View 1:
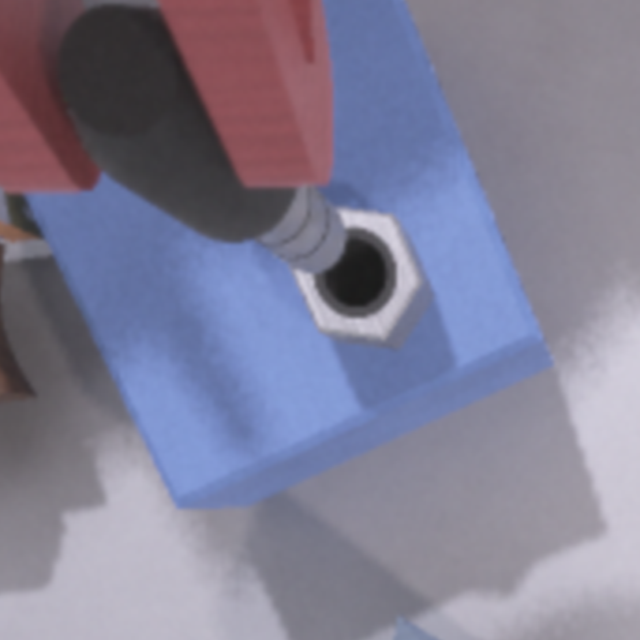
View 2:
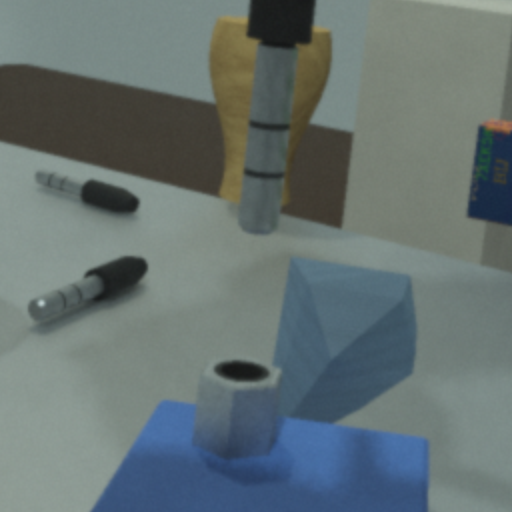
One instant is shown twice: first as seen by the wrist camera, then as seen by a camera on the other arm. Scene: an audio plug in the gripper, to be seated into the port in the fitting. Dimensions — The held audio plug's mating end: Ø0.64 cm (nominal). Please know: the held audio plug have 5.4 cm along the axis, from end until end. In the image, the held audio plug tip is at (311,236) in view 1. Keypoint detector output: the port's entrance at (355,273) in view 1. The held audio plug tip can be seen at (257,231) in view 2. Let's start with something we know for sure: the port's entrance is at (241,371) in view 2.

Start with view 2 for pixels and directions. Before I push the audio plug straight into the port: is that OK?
Yes. It's lined up and straight, so guide it straight in.
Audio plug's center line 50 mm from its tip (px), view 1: (141,92)
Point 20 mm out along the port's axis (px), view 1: (317,242)
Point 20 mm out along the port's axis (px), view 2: (255,248)
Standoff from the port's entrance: 22.8 mm
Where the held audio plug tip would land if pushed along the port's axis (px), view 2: (241,371)
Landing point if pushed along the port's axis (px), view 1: (354,272)
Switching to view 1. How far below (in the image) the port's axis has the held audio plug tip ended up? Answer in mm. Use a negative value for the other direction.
-0.1
